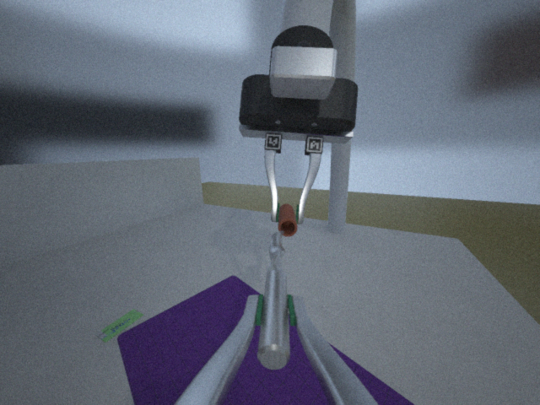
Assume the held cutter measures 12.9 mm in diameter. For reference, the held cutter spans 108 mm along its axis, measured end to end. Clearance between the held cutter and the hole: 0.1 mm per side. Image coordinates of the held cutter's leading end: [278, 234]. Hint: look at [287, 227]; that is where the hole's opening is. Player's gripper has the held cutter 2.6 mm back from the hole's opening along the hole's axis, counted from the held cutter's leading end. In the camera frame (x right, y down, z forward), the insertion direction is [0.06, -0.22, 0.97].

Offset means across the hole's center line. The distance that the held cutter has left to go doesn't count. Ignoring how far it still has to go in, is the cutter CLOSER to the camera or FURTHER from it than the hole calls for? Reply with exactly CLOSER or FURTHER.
FURTHER

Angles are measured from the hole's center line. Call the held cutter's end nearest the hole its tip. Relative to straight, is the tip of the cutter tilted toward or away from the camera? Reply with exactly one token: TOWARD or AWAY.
TOWARD

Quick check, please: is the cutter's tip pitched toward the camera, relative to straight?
Yes
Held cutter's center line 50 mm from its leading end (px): [276, 268]
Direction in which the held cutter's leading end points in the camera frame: [0.06, -0.29, 0.95]
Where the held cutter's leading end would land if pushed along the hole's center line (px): [278, 233]
